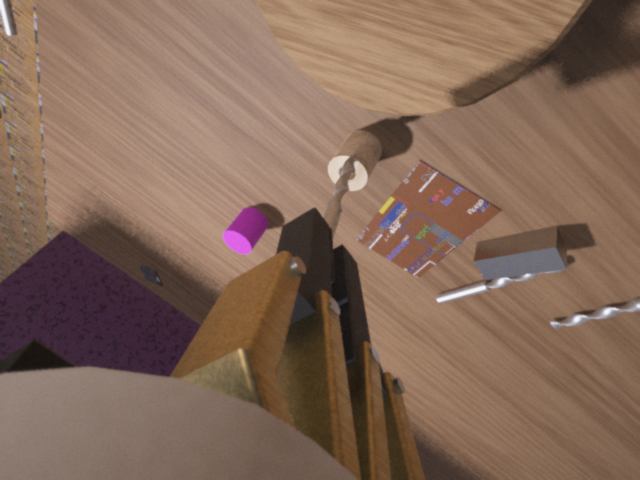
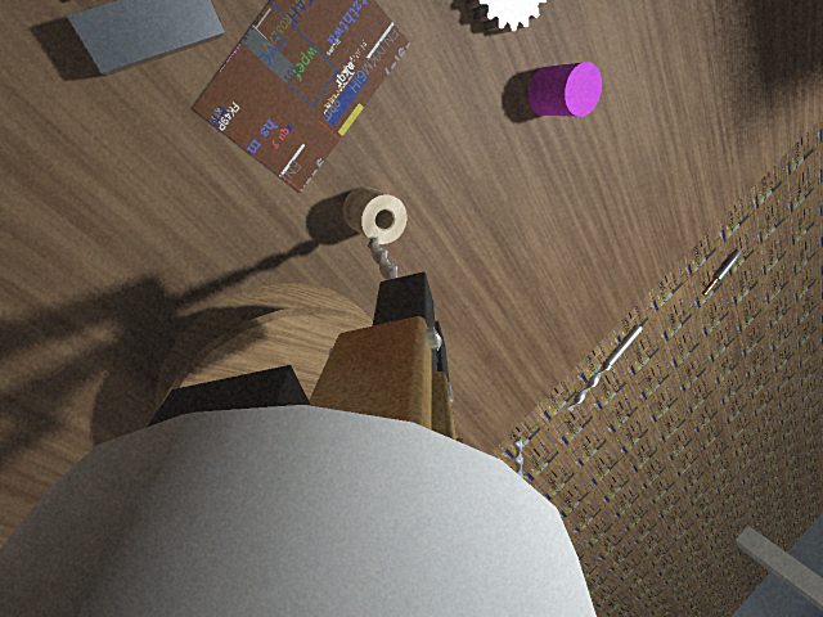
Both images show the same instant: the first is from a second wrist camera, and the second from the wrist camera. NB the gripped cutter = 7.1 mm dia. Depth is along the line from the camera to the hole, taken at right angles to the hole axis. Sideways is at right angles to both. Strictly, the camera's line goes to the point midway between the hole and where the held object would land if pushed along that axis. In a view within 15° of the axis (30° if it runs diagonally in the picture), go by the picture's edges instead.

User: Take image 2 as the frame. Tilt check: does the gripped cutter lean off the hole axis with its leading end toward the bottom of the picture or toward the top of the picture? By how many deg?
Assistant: Up, 10.0°
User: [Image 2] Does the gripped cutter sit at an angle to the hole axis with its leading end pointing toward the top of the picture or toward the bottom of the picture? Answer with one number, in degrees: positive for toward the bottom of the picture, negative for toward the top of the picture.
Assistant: -10.0
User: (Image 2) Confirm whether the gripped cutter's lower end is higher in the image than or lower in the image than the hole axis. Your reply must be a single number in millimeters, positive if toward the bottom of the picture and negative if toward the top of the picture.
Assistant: 11.5
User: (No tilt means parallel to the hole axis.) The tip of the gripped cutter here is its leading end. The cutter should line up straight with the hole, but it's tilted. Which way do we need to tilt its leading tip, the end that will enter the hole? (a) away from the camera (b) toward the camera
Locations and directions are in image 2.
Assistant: b
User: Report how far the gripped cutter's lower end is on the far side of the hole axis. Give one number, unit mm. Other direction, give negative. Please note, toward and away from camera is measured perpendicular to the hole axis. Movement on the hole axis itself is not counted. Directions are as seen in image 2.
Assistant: -0.1
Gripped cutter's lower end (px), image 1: (352,158)
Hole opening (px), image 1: (347,173)
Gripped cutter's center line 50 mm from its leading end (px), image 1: (332,213)
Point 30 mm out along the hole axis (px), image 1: (326,209)
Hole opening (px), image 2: (384,219)
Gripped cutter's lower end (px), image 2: (373,242)
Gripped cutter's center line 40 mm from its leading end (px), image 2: (392,276)
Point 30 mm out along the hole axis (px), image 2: (414,234)
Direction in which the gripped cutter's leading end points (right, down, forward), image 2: [-0.26, -0.46, 0.85]
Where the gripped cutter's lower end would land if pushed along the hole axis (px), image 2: (372,241)
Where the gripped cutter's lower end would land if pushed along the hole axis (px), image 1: (353,157)
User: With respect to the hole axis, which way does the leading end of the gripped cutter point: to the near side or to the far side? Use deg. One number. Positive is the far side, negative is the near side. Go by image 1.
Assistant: 11.1
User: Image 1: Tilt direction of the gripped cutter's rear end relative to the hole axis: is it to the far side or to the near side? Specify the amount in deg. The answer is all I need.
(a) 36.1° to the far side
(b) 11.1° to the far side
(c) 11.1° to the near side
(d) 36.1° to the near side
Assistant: c
